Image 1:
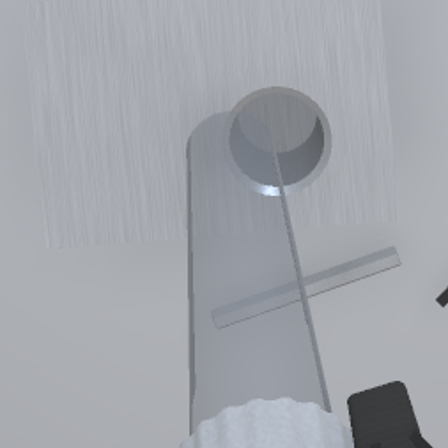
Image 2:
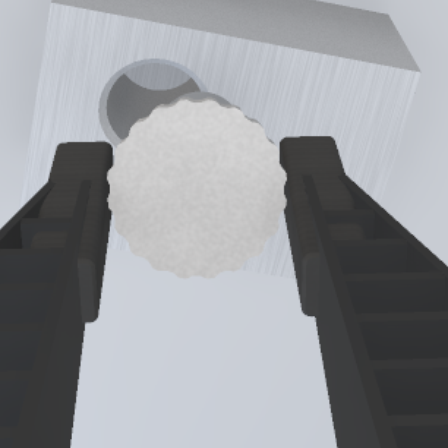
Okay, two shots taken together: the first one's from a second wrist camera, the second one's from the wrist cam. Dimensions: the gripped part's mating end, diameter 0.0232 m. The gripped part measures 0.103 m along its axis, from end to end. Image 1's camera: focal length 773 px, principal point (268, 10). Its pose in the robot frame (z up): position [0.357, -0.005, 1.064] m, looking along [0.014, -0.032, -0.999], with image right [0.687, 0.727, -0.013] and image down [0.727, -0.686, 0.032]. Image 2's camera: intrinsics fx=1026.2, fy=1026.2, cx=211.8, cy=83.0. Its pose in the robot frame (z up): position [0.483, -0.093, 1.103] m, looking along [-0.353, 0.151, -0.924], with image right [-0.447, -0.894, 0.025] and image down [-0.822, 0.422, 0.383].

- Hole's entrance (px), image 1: (276, 141)
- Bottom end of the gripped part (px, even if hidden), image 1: (230, 148)
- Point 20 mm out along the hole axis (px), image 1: (276, 157)
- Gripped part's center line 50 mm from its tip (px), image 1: (244, 276)
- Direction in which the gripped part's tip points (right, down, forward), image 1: [-0.11, -0.36, 0.93]
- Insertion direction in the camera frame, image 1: [0.01, -0.03, 1.00]
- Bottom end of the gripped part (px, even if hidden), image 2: (200, 135)
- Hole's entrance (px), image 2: (155, 111)
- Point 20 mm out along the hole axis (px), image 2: (153, 144)
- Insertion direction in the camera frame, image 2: [-0.03, -0.38, 0.92]
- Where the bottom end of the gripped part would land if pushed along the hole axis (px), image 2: (199, 122)
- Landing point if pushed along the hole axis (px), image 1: (232, 141)
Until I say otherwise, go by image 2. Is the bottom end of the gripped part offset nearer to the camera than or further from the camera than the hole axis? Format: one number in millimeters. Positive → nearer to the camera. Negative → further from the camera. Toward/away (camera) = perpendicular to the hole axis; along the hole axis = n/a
-3.1
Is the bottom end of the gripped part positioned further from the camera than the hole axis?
Yes
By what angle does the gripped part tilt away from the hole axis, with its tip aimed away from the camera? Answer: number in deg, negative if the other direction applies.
20.6
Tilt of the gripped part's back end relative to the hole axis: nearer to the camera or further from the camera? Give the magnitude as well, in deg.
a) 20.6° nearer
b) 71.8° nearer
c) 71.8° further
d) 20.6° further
a
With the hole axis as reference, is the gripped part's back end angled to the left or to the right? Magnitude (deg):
Left, 1.5°
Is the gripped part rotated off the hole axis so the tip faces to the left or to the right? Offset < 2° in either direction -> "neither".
neither
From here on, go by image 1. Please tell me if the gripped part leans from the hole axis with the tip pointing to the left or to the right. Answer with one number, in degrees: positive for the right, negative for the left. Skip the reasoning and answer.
-6.8
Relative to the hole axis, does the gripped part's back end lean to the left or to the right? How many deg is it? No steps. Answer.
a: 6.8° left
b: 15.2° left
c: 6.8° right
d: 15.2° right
c
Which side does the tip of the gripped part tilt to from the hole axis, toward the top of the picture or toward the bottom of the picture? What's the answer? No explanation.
Up
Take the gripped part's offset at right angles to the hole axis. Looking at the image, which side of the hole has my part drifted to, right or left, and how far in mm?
Left, 12.3 mm
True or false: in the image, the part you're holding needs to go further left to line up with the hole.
False
